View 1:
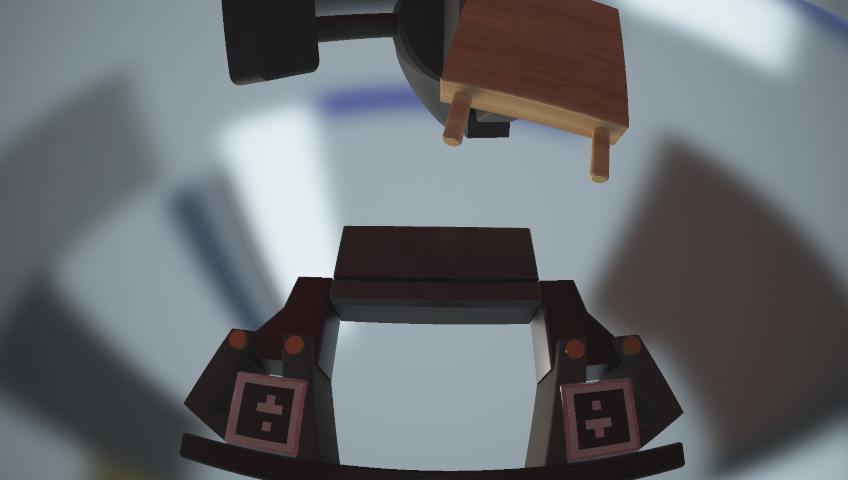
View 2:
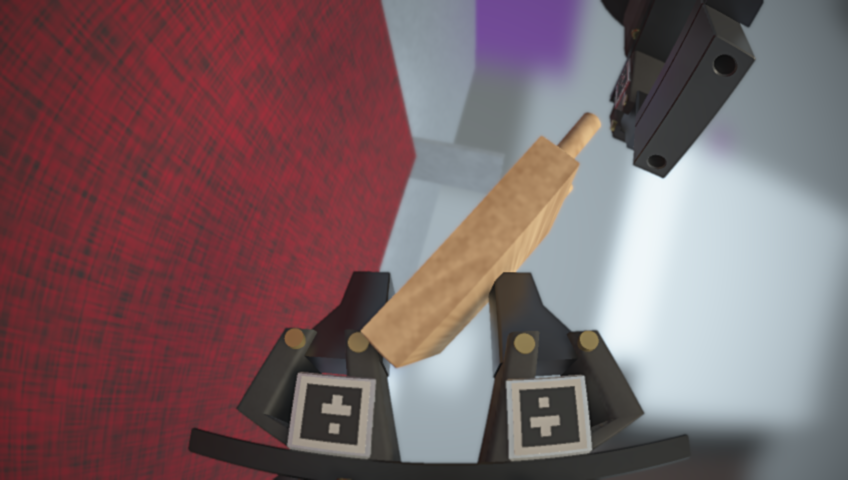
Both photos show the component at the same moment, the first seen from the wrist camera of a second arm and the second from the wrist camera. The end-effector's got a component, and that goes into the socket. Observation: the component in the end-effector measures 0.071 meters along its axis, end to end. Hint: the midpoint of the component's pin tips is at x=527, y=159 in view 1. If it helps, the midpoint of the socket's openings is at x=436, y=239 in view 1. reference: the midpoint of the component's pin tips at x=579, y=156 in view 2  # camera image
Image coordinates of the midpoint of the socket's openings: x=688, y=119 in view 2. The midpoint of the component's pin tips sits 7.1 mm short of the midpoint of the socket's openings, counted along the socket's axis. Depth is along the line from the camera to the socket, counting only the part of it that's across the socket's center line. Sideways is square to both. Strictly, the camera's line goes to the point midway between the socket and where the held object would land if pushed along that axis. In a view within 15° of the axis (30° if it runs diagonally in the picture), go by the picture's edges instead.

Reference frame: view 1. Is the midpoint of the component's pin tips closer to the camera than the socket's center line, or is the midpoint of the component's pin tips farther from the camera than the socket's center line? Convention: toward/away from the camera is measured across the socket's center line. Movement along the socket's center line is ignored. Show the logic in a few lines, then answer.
View 1: leading end at x=527, y=159, socket at x=436, y=239
View 2: leading end at x=579, y=156, socket at x=688, y=119
Let g be the gap along the axis, d the offset away from view 1's camera, and s the offset to the right in view 1
s ≈ 26.4 mm
In view 1 it looks 20.3 mm out along the axis: 0.79 g - 0.61 d + 0.1 s = 20.3
In view 2 it looks 9.0 mm out along the axis: 0.66 g + 0.51 d + 0.55 s = 9.0
Solving: g = 7.0 mm, d = -19.9 mm
So: closer
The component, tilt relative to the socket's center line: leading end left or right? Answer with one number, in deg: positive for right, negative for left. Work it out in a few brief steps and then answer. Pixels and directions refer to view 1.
Leading end at x=527, y=159
50 mm back along its center line: x=542, y=32
If it were straight, that would be at x=501, y=72
The difference has a component of 40.3 px right
At about 2.87 px/mm, that's 40.3 / 2.87 = 14.0 mm
Its rear end leans asin(14.0 / 50) = 16° that way, so its leading end points left
So: -16
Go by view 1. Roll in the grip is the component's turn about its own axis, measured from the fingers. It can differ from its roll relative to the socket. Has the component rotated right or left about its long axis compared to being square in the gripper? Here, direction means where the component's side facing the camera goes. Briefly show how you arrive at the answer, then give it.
Across its leading end, its midline runs from x=441, y=140 to x=607, y=182
Square in the fingers, that would run from x=443, y=149 to x=613, y=174
So it's rolled about 12° right
So: right
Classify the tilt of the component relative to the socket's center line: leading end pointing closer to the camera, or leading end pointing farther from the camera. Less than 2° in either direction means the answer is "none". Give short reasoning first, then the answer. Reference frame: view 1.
Leading end at x=527, y=159
50 mm back along its center line: x=542, y=32
If it were straight, that would be at x=501, y=72
The difference has a component of 42.2 px closer to the camera
At about 2.59 px/mm, that's 42.2 / 2.59 = 16.3 mm
Its rear end leans asin(16.3 / 50) = 19° that way, so its leading end points farther from the camera
So: farther
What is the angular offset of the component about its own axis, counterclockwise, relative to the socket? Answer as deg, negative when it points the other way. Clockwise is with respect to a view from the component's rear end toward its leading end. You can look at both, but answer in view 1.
3
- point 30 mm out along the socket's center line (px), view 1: x=437, y=169
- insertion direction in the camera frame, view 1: [-0.03, 0.79, -0.61]
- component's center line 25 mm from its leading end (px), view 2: x=526, y=218
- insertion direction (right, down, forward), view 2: [0.39, -0.85, 0.36]
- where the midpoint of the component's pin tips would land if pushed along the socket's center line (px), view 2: x=582, y=139
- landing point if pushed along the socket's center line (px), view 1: x=532, y=178
